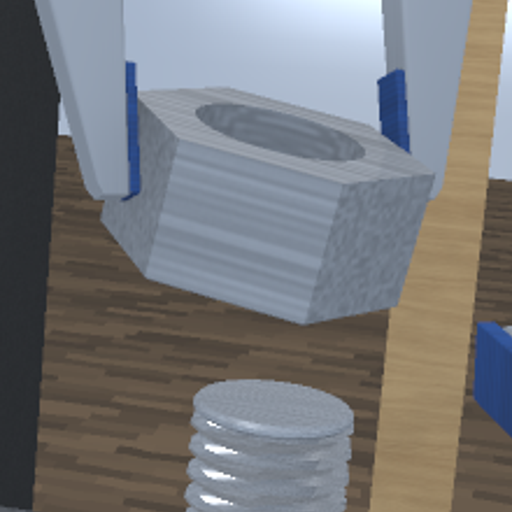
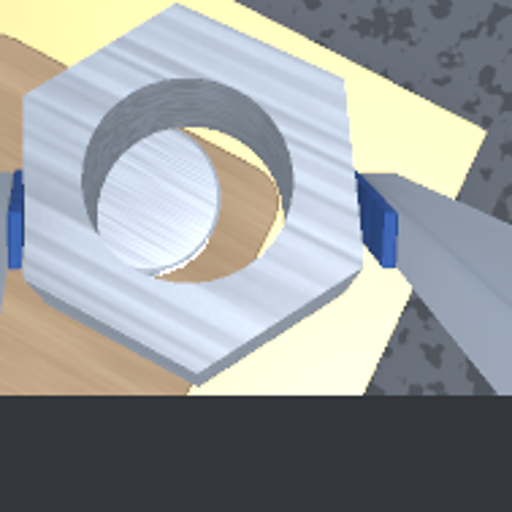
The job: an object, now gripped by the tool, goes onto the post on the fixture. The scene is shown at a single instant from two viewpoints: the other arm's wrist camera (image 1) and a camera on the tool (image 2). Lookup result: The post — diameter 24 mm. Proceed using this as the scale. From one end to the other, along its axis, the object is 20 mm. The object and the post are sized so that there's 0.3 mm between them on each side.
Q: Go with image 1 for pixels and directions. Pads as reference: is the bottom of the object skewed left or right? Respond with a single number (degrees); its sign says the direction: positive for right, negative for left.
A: -7

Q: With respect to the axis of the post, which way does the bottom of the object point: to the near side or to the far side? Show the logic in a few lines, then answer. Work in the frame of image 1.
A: If it were straight, the object would be seen about 77° from end-on
It's seen about 72° from end-on
Its rear end leans 77 - 72 = 5° to the near side, so its bottom points to the far side
Answer: far side

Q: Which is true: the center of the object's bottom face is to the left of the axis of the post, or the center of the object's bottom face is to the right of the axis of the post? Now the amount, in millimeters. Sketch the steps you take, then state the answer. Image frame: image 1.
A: Bottom at [245, 263], post at [273, 402]
Gap along the axis ≈ 19.6 mm
Pushed straight on, it lands at [233, 392]
Its miss has a component of 40.4 px left
Scale that way ≈ 6.94 px/mm
Offset = 40.4 / 6.94 = 5.8 mm
Answer: 5.8 mm left

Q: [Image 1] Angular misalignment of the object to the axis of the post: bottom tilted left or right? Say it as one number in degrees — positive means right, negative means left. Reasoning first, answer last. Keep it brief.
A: Bottom at [245, 263]
20 mm back along its center line: [279, 134]
If it were straight, that would be at [257, 128]
The difference has a component of 22.7 px right
At about 7.12 px/mm, that's 22.7 / 7.12 = 3.2 mm
Its rear end leans asin(3.2 / 20) = 9° that way, so its bottom points left
Answer: -9

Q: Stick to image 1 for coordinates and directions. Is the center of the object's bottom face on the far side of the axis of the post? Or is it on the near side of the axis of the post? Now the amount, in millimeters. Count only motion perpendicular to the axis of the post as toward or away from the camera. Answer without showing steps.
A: 2.6 mm to the far side
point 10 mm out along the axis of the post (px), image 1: [279, 336]
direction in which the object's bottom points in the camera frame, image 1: [-0.19, 0.94, 0.29]
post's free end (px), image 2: [145, 195]
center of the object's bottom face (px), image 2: [189, 215]
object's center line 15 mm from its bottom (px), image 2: [187, 188]
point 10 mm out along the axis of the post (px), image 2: [149, 188]
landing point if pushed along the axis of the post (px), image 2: [175, 226]

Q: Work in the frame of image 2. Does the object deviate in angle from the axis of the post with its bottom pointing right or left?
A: right

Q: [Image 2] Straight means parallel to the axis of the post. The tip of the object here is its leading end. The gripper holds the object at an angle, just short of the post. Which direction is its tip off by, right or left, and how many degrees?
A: Right, 7 degrees

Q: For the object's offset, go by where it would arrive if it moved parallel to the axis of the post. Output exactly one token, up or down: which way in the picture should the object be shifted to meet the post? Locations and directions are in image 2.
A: up

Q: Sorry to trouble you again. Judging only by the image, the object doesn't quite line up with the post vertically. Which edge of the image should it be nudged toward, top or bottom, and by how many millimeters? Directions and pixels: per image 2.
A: Top, 4.6 mm
